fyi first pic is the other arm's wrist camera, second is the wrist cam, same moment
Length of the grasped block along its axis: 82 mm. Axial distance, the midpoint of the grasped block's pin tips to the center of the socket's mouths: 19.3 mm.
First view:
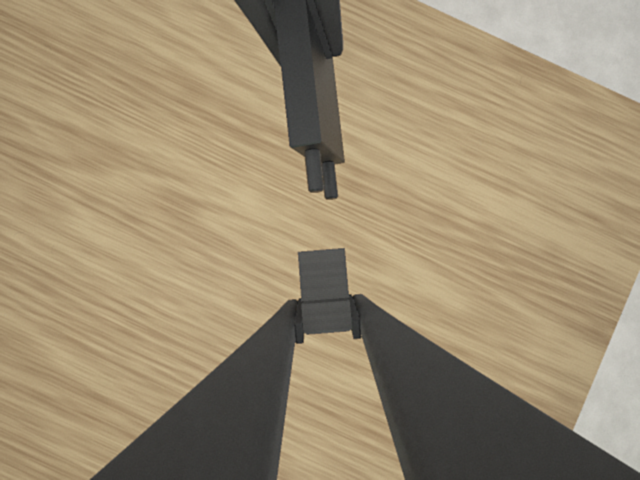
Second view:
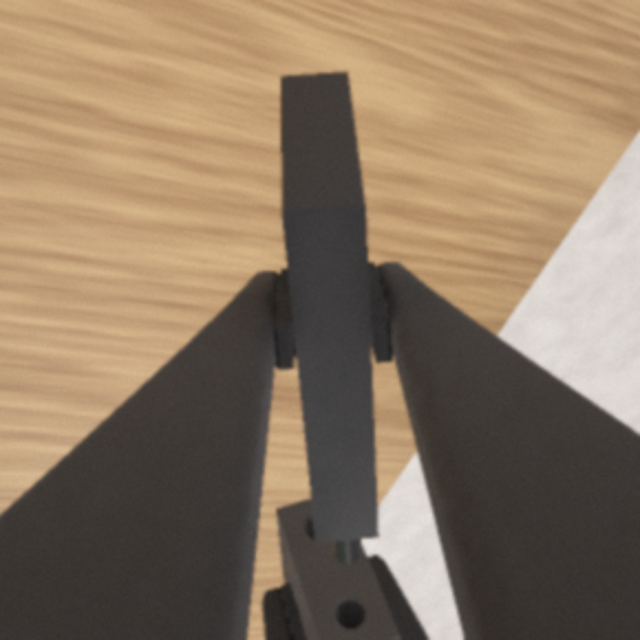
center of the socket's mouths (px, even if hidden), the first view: [321, 254]
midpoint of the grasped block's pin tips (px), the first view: [324, 195]
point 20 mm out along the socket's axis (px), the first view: [316, 195]
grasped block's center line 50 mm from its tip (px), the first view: [308, 51]
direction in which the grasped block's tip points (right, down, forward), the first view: [0.11, 0.99, -0.07]
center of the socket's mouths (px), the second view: [333, 567]
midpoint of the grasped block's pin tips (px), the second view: [344, 502]
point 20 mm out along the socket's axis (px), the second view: [329, 498]
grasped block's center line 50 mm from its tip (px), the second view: [330, 304]
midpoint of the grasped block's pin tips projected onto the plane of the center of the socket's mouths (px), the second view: [348, 568]
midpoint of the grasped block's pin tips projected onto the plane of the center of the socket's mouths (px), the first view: [329, 253]
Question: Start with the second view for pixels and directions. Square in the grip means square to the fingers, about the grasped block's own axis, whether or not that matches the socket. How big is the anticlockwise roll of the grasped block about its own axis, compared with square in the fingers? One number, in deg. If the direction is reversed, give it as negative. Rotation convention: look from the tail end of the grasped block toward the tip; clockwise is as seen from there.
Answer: 0
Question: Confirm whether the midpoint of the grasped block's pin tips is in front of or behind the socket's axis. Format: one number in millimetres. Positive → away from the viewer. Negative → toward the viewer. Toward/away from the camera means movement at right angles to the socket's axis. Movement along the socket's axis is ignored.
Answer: -0.4
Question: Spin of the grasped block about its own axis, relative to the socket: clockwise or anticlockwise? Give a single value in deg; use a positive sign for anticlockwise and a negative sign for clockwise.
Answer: -16
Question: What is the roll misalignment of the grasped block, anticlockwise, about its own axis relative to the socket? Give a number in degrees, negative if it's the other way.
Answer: -16
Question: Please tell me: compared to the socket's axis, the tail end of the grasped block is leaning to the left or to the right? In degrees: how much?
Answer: left, 1°
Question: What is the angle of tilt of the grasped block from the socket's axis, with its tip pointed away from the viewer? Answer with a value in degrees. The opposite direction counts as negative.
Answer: 4
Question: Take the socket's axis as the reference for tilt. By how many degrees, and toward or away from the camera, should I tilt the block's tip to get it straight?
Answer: 4 degrees, toward the camera.
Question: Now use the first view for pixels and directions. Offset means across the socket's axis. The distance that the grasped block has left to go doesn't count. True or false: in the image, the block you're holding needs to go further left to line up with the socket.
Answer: True
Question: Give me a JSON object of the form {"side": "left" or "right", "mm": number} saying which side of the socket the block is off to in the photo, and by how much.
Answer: {"side": "right", "mm": 2.5}
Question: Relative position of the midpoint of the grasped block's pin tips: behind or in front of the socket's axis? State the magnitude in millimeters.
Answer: in front, 1.1 mm
